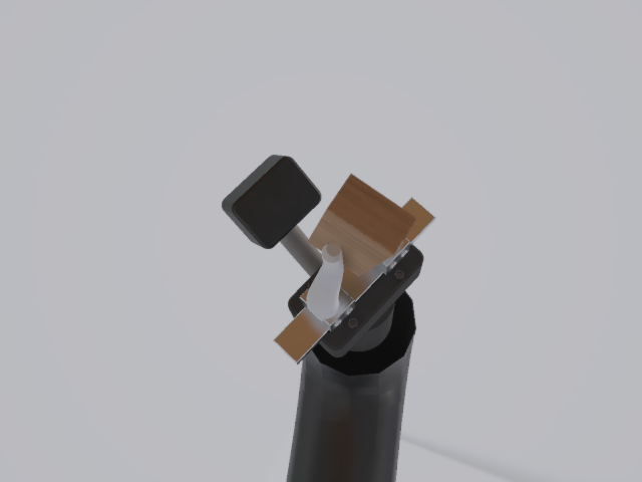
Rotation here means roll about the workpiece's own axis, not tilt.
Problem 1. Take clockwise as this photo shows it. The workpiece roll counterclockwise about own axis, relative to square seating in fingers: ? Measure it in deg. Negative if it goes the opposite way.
10
